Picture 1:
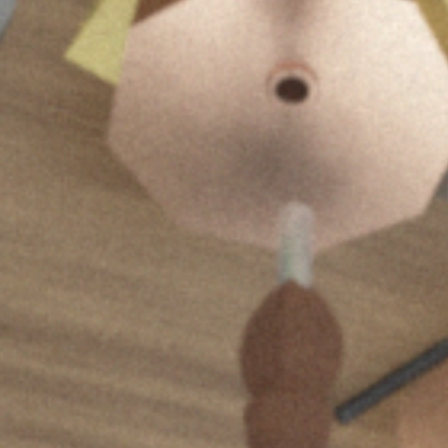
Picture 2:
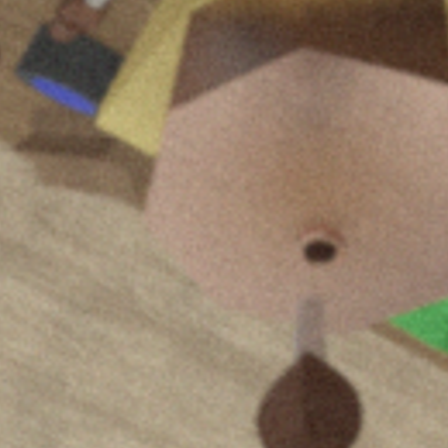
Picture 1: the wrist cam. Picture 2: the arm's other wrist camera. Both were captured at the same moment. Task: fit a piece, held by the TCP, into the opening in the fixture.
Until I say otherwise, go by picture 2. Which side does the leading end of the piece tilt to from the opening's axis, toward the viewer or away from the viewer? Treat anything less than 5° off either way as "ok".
Away

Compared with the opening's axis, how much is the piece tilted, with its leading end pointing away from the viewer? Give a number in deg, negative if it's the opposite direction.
9.1

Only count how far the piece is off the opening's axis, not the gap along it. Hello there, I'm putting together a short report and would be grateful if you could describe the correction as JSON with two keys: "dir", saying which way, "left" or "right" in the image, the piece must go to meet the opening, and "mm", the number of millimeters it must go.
{"dir": "right", "mm": 1}

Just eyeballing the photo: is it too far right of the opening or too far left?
It's too far left.

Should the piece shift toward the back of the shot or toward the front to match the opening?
Toward the back

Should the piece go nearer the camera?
No

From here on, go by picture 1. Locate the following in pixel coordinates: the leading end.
(296, 213)

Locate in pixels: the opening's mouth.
(292, 90)

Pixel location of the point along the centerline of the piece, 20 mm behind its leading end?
(292, 309)

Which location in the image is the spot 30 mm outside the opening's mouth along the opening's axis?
(288, 195)

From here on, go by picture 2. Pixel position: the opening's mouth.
(320, 252)

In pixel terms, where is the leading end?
(311, 307)

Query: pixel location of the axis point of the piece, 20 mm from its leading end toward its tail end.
(310, 383)

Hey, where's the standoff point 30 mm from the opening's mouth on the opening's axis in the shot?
(317, 368)

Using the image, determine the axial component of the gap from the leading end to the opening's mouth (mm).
24

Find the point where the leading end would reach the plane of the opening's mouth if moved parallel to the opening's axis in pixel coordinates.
(314, 216)

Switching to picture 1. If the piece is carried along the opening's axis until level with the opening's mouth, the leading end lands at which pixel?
(298, 130)

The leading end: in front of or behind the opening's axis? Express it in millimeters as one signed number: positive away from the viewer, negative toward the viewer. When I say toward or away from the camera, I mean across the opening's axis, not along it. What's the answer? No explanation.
9

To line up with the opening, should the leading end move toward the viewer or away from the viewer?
Toward
